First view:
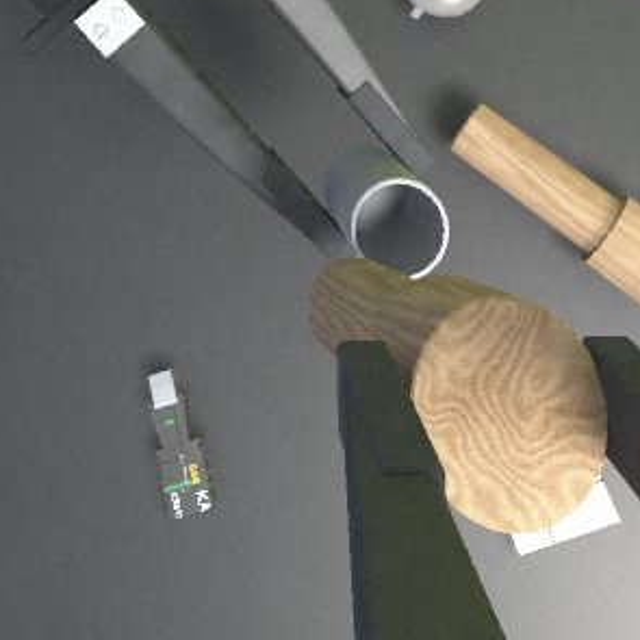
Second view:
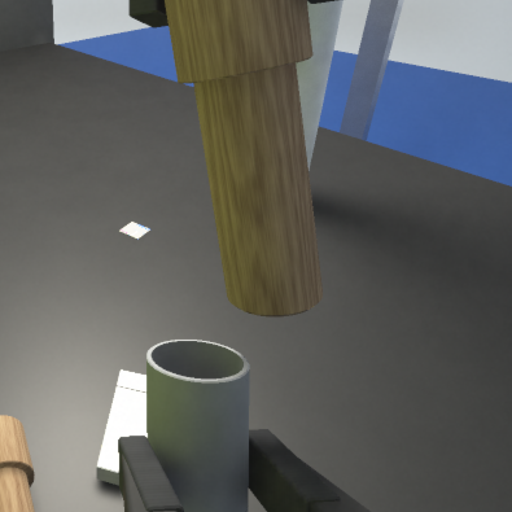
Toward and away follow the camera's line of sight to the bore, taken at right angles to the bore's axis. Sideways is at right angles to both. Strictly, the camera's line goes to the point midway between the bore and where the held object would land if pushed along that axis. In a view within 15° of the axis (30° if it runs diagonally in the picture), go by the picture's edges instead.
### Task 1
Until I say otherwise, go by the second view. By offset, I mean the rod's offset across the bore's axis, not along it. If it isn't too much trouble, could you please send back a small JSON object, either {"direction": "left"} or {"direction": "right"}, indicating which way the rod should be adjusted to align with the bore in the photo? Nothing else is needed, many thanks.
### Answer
{"direction": "left"}
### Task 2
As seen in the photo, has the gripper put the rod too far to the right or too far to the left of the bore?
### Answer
It has put it too far to the right.
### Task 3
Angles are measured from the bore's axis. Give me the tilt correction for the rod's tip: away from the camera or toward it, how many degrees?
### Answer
Toward the camera, 10°
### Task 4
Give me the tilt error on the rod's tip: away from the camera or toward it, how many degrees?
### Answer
Away from the camera, 10°
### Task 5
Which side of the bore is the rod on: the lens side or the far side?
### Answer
the far side
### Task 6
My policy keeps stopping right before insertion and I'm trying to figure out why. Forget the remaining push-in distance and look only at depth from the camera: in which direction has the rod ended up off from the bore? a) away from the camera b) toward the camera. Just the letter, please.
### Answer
a
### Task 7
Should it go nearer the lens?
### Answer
Yes
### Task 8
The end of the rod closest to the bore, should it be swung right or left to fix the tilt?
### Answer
It should be swung left.
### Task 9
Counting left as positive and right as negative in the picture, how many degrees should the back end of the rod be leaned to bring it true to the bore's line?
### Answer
-8°
